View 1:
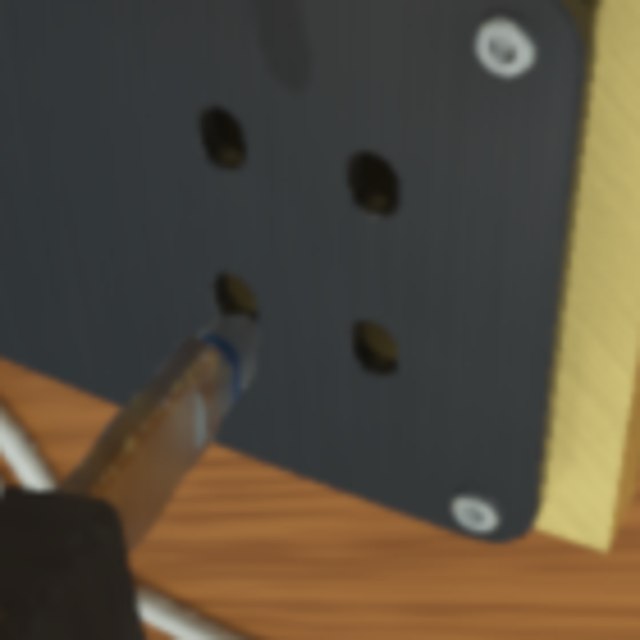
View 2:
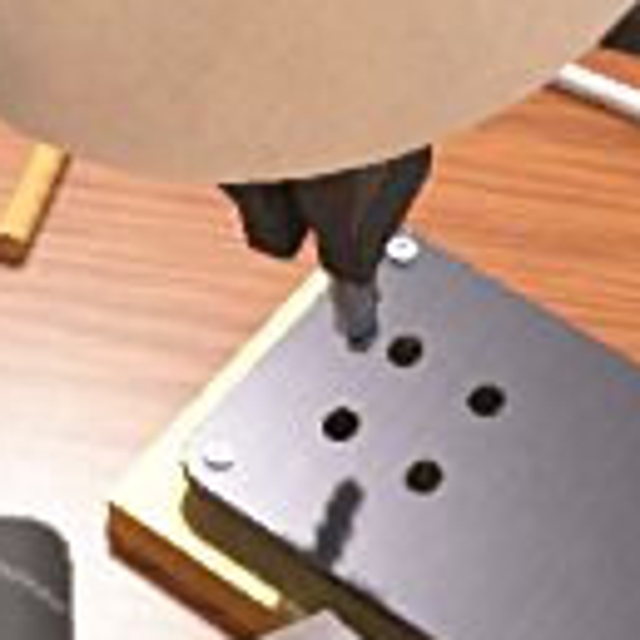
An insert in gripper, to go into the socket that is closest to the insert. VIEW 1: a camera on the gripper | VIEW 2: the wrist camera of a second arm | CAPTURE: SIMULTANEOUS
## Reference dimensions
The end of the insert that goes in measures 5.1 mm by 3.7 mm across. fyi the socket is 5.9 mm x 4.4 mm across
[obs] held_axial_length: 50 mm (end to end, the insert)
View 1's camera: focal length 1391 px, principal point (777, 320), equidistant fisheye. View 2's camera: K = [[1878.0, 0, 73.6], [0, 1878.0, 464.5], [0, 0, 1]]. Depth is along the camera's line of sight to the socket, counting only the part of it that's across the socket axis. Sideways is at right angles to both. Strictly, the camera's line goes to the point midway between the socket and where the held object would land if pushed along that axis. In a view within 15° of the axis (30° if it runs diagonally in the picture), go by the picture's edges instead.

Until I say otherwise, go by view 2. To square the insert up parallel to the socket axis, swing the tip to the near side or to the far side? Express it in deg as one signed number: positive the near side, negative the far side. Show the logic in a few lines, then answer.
Tip at (364, 346)
10 mm back along its center line: (357, 306)
If it were straight, that would be at (377, 299)
The difference has a component of 10.4 px to the near side
At about 5.99 px/mm, that's 10.4 / 5.99 = 1.7 mm
Its tail end leans asin(1.7 / 10) = 10° that way, so its tip points to the far side
=> 10

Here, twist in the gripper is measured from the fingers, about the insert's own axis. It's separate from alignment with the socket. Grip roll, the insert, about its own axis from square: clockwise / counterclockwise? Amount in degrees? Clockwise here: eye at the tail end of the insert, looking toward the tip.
8° clockwise

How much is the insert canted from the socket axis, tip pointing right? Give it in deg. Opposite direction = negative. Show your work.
Tip at (364, 346)
10 mm back along its center line: (357, 306)
If it were straight, that would be at (377, 299)
The difference has a component of 17.6 px left
At about 7.81 px/mm, that's 17.6 / 7.81 = 2.3 mm
Its tail end leans asin(2.3 / 10) = 13° that way, so its tip points right
=> 13
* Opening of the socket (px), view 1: (371, 185)
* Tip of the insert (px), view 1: (245, 332)
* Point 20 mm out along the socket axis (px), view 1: (237, 347)
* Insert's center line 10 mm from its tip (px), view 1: (185, 406)
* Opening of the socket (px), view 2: (341, 424)
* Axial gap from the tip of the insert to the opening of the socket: 18.8 mm
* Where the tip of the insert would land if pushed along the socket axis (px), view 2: (341, 426)
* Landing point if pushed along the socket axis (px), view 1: (370, 183)
